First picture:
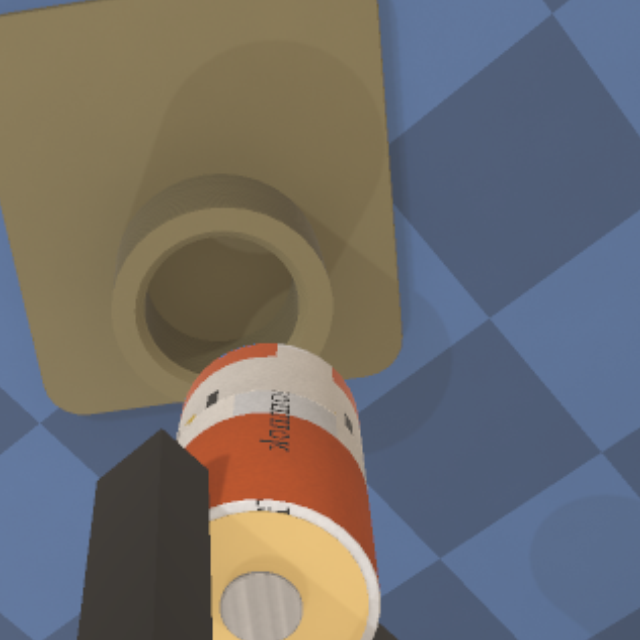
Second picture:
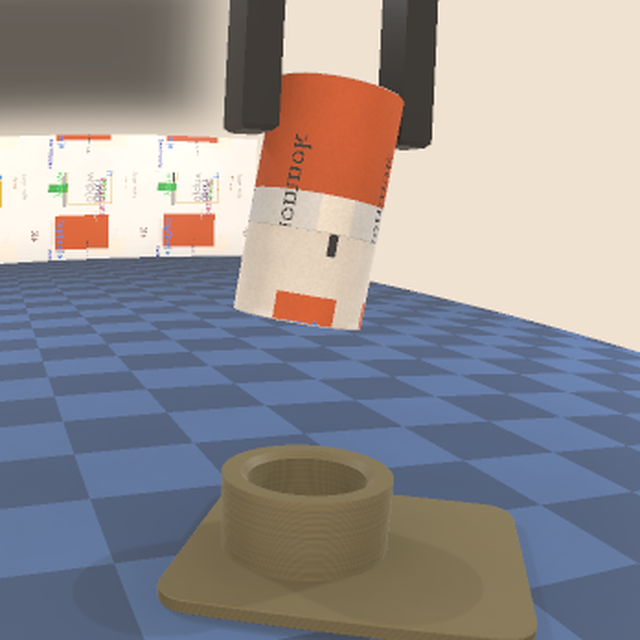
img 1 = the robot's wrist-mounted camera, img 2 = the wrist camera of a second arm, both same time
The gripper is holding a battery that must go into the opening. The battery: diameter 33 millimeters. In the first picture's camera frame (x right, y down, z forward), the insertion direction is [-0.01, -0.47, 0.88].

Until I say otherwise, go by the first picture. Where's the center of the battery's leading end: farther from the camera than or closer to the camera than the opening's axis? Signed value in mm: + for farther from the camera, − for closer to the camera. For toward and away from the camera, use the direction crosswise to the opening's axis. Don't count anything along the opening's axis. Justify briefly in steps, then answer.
The first picture: tip at (269, 424), opening at (222, 312)
The second picture: tip at (297, 318), opening at (307, 471)
Let g be the gap along the axis, d the offset away from the first picture's camera, and s the offset to the right in the first picture
s ≈ 7.0 mm
In the first picture it looks 21.7 mm out along the axis: 0.42 g + 0.91 d - 0.03 s = 21.7
In the second picture it looks 39.3 mm out along the axis: 0.94 g + 0.06 d - 0.33 s = 39.3
Solving: g = 44.0 mm, d = 3.8 mm
Answer: 3.8
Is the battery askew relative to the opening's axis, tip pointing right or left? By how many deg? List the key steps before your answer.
Tip at (269, 424)
50 mm back along its center line: (263, 564)
If it were straight, that would be at (293, 593)
The difference has a component of 26.8 px left
At about 6.74 px/mm, that's 26.8 / 6.74 = 4.0 mm
Its back end leans asin(4.0 / 50) = 5° that way, so its tip points right
Answer: 5° right
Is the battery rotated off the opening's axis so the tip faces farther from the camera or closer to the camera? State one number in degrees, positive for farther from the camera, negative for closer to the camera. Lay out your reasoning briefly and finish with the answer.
If it were straight, the battery would be seen about 31° from end-on
It's seen about 24° from end-on
Its back end leans 31 - 24 = 7° closer to the camera, so its tip points farther from the camera
Answer: 7
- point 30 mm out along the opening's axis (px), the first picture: (227, 376)
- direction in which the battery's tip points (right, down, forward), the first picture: [0.08, -0.38, 0.92]
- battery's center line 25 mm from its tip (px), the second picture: (314, 223)
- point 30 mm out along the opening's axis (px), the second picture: (313, 366)
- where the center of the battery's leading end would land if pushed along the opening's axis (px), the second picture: (289, 477)
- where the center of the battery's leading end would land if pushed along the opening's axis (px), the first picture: (255, 323)
